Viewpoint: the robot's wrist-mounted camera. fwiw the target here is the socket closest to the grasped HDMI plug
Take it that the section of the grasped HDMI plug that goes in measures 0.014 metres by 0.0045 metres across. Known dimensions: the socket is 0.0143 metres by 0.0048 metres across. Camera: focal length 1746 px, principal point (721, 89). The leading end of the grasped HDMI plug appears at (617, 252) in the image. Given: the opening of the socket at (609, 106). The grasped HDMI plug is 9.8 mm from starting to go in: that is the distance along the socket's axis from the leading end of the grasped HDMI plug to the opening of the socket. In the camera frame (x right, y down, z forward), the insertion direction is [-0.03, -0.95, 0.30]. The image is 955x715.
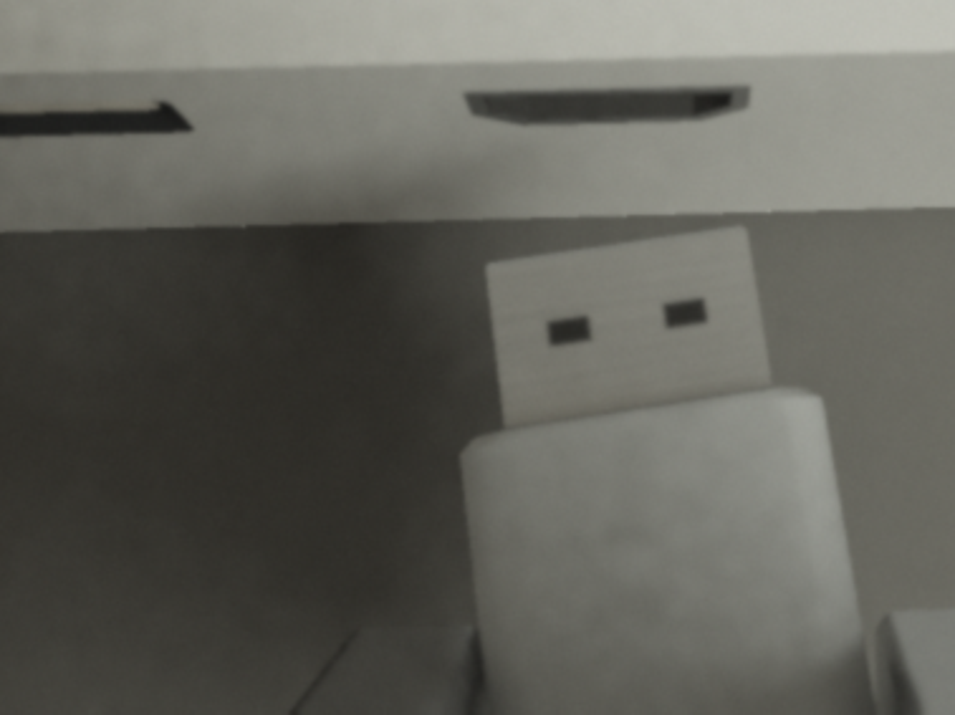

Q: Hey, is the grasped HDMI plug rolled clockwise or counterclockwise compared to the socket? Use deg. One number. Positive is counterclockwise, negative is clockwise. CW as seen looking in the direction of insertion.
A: 0

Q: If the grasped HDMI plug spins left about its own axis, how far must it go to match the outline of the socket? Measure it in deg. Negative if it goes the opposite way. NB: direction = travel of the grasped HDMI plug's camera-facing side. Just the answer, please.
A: 0

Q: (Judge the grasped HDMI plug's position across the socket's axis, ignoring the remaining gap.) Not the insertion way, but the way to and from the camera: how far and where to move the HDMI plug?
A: 4.7 mm farther from the camera

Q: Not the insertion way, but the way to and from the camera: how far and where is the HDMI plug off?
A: 4.7 mm too close to the camera

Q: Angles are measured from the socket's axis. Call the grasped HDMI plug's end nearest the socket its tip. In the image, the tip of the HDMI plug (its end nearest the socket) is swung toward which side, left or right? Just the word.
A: left

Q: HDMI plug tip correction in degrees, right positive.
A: 7

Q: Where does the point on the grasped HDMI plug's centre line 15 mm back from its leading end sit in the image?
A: (657, 532)

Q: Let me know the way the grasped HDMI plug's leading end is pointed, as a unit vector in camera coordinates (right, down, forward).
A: [-0.16, -0.94, 0.29]

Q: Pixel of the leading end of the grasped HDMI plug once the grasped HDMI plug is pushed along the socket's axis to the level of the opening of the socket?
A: (615, 81)
